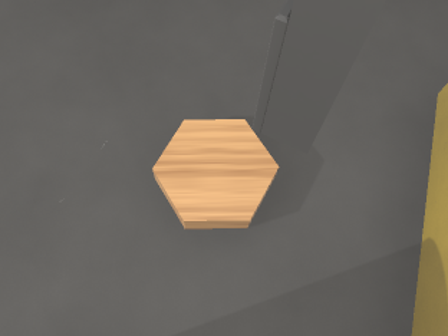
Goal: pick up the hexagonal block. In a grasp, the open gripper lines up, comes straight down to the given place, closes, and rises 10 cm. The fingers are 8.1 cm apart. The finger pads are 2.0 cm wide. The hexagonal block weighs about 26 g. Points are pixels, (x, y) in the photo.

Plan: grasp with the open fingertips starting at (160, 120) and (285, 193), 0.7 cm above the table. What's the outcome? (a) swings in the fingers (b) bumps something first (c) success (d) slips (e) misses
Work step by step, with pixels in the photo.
Way in: clear.
The fingers overlap it by 0.8 cm from their tips.
Width at the pads: 5.7 cm
Once gripped, the pads press on it head-on.
Weight: about 26 g
Center of mass: (215, 173), 1.1 cm horizontally from the middle of where it's gripped
The pads can hold that.
Answer: c
